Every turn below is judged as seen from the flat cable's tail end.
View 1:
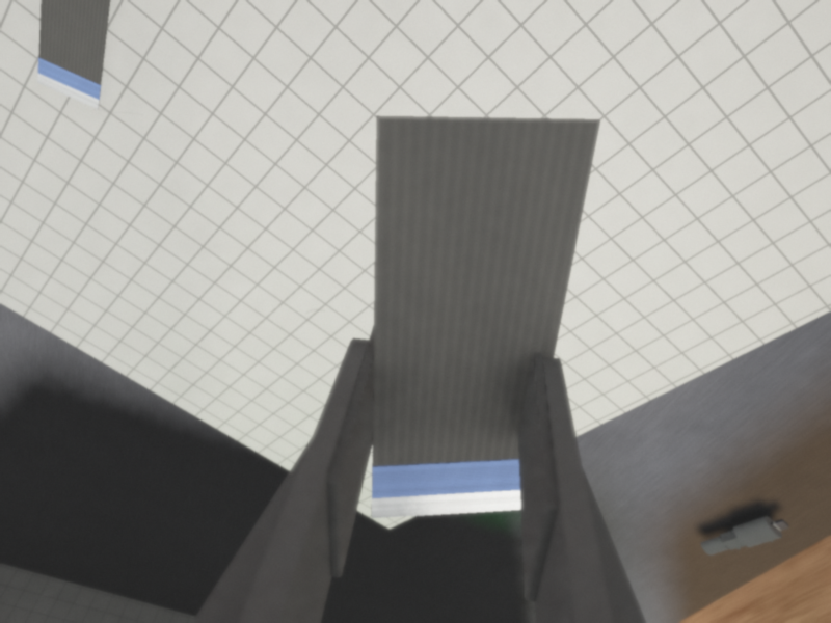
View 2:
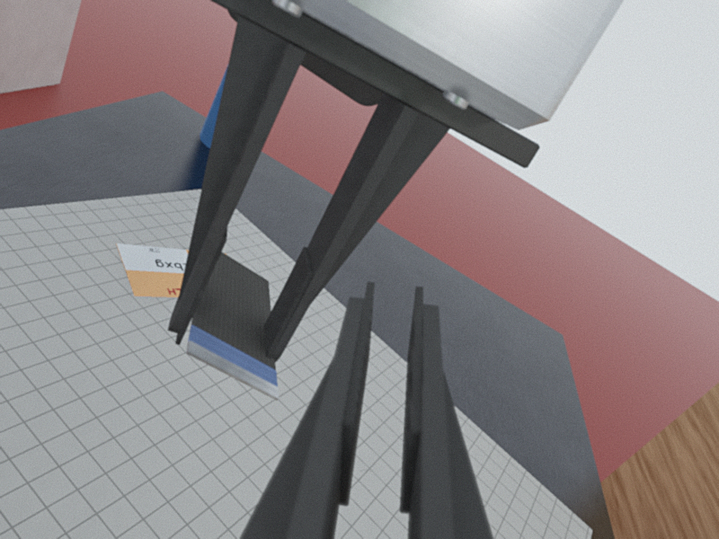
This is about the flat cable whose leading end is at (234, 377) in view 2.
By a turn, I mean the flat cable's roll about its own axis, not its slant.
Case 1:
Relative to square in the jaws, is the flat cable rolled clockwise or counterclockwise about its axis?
Counterclockwise
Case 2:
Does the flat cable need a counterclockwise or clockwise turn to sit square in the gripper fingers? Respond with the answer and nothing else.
Clockwise
